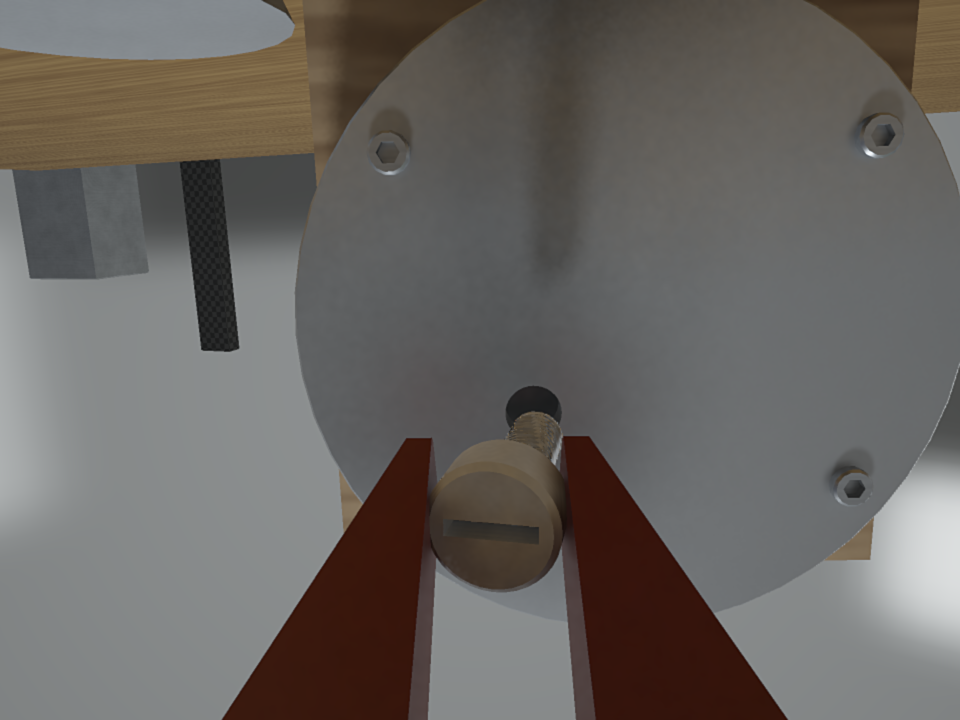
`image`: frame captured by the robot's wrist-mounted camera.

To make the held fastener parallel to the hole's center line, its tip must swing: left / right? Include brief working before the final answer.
Tip at x=536, y=436
30 mm back along its center line: x=493, y=525
If it were straight, that would be at x=553, y=524
The difference has a component of 59.2 px left
At about 9.28 px/mm, that's 59.2 / 9.28 = 6.4 mm
Its tail end leans asin(6.4 / 30) = 12° that way, so its tip points right
So: Left
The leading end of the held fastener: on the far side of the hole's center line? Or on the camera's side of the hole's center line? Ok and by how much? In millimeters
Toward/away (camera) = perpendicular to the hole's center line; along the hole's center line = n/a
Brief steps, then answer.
Tip at x=536, y=436, hole at x=533, y=413
Gap along the axis ≈ 13.7 mm
Pushed straight in, it lands at x=532, y=410
Its miss has a component of 2.9 px towards the camera
Scale that way ≈ 5.8 px/mm
Offset = 2.9 / 5.8 = 0.5 mm
So: Camera's side, 0.5 mm
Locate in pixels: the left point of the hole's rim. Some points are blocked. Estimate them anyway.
x=505, y=418
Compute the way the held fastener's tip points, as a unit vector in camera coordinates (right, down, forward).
[0.23, -0.22, 0.95]
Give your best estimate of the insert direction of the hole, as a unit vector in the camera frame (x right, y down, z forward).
[0.02, -0.21, 0.98]
